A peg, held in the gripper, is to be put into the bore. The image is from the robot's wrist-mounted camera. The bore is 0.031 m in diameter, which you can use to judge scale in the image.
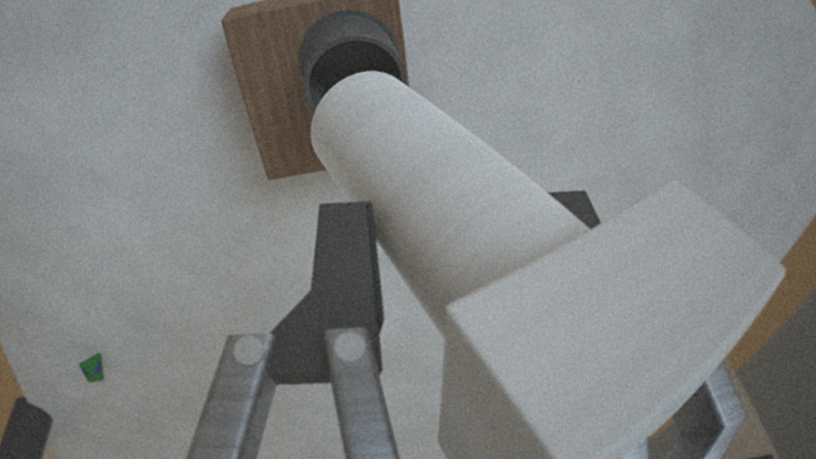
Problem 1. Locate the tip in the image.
[364, 125]
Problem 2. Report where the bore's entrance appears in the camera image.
[355, 84]
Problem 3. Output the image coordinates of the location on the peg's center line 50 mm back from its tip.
[477, 242]
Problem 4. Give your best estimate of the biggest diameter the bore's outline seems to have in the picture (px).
93 px
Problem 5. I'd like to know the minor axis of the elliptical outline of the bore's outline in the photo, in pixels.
85 px
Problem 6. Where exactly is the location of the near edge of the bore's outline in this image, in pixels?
[345, 41]
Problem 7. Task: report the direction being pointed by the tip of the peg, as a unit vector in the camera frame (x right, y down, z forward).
[-0.35, -0.55, 0.76]
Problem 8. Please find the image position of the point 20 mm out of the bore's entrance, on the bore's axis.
[361, 109]
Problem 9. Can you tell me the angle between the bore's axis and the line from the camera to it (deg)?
22°
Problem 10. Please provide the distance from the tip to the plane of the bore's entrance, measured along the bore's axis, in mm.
35.4 mm
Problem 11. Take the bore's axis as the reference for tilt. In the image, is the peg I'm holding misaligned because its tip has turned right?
No
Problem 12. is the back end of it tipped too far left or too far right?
right
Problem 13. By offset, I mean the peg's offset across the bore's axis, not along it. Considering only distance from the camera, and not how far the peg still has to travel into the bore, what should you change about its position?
Move it farther from the camera
